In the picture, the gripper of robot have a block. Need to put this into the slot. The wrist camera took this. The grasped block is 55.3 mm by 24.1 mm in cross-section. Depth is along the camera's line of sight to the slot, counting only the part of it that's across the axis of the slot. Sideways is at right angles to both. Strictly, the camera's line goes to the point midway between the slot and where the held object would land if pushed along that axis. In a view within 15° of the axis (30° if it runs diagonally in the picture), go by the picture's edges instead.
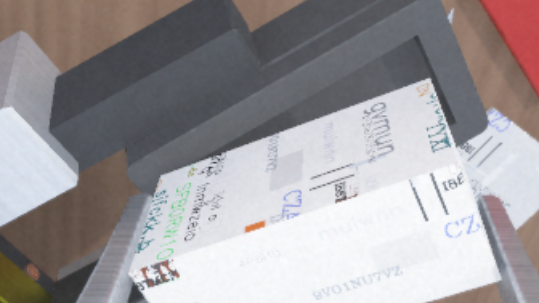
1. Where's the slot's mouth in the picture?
(318, 148)
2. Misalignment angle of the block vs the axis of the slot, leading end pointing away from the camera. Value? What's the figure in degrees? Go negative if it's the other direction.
10
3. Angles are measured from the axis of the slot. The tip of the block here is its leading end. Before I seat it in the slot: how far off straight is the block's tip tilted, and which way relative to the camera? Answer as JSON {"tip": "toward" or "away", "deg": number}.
{"tip": "away", "deg": 10}
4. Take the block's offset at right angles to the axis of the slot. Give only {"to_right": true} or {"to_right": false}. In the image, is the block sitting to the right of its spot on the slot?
{"to_right": false}
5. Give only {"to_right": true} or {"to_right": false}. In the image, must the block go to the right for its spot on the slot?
{"to_right": true}
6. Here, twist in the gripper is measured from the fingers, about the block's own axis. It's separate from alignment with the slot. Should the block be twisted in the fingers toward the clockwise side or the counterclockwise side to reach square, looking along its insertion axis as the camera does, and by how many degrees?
the clockwise side, 23 degrees
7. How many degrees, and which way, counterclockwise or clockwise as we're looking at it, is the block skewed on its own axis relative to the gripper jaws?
23 degrees counterclockwise
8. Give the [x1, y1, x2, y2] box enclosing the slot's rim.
[169, 34, 456, 248]
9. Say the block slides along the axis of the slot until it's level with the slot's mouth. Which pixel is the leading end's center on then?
(303, 152)
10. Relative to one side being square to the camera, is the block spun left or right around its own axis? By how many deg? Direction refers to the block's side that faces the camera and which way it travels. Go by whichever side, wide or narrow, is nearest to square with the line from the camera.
Left, 23°
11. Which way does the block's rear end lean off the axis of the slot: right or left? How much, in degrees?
Left, 13°
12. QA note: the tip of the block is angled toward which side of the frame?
Right
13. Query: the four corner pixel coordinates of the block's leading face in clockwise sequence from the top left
(168, 175), (425, 81), (461, 175), (217, 256)
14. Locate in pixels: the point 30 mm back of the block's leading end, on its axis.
(313, 278)
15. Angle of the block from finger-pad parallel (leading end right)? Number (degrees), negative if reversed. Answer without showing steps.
0
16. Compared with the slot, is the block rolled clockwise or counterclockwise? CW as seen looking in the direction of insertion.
Clockwise
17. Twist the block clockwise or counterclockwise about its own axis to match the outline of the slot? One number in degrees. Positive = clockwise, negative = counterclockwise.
-4
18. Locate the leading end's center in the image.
(313, 175)
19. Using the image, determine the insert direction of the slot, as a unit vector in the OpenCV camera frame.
[-0.24, -0.54, 0.81]
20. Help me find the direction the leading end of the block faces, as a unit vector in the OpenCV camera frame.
[0.03, -0.49, 0.87]
